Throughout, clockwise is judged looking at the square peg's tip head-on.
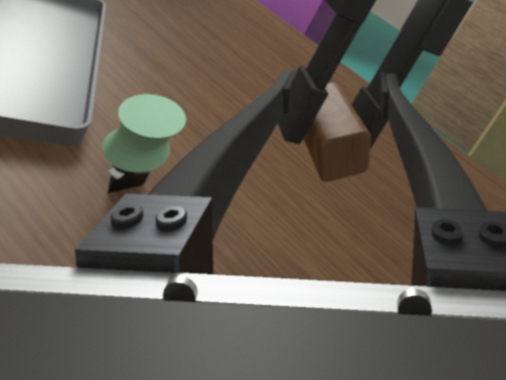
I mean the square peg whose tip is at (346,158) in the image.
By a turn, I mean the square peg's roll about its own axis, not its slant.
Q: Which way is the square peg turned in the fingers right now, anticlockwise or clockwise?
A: Anticlockwise
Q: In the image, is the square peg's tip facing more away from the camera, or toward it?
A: Toward
